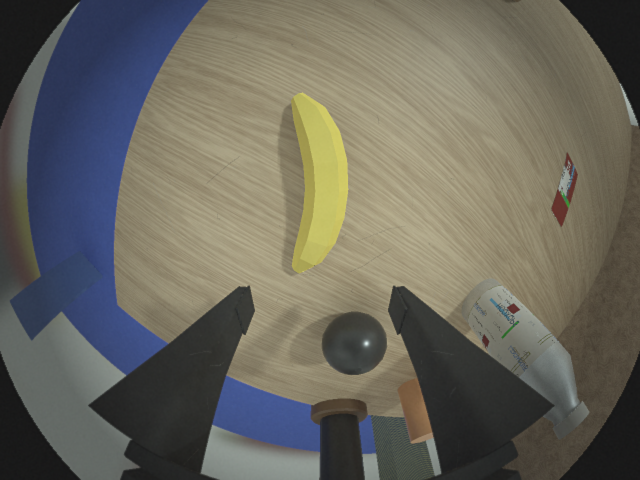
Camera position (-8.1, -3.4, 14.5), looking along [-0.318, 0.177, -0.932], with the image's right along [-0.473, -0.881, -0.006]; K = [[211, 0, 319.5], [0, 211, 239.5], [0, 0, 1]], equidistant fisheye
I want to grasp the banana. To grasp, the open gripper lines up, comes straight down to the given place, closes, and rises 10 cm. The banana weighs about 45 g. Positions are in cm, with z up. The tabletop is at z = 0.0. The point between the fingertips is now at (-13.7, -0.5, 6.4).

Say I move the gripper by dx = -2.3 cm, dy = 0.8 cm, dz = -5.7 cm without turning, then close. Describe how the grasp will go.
A finger catches its edge, and pushes it aside.

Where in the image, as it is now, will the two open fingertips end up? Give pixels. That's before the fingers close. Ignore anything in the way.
(282, 278) and (369, 278)
